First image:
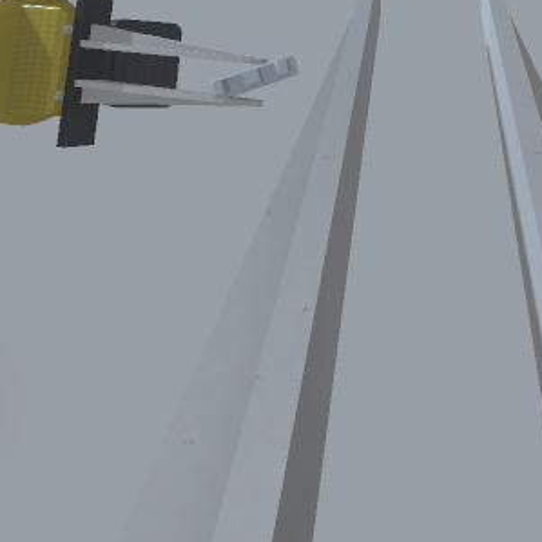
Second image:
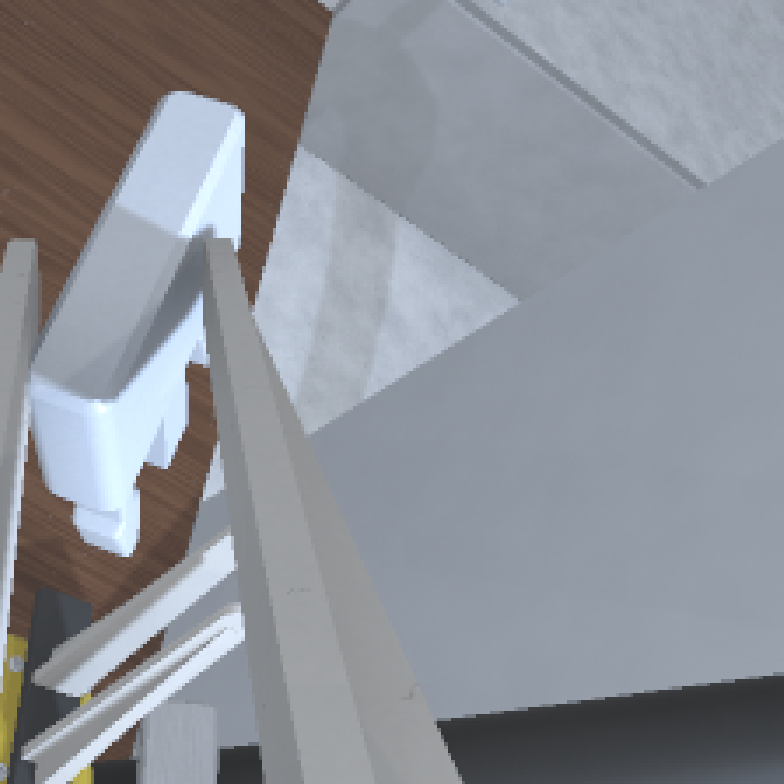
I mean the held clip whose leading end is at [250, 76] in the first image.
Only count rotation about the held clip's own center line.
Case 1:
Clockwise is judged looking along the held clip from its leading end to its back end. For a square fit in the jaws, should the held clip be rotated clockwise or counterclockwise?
Clockwise
